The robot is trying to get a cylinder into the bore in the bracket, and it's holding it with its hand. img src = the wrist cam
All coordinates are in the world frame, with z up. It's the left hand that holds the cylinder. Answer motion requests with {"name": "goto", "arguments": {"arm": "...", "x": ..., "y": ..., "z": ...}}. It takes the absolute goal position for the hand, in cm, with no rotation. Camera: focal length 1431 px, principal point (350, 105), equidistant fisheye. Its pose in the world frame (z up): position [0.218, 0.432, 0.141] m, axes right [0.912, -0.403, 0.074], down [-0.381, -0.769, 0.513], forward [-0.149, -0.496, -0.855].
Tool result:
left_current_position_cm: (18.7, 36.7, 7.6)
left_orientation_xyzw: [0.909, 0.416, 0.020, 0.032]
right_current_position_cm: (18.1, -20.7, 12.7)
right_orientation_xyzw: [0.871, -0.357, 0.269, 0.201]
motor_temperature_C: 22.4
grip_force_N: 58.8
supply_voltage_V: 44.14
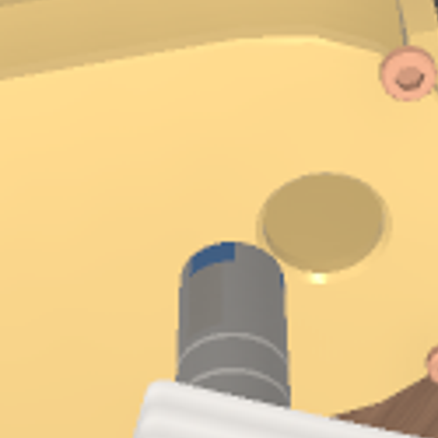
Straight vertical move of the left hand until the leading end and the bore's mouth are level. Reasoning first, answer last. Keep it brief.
Now at (18.7, 36.7, 7.6)
Move by (0.0, 0.0, -1.6)
x: 18.7 + 0.0 = 18.7
y: 36.7 + 0.0 = 36.7
z: 7.6 - 1.6 = 6.0
Answer: {"name": "goto", "arguments": {"arm": "left", "x": 18.7, "y": 36.7, "z": 6.0}}
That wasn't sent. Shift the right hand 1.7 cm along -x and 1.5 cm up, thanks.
{"name": "goto", "arguments": {"arm": "right", "x": 16.4, "y": -20.7, "z": 14.2}}
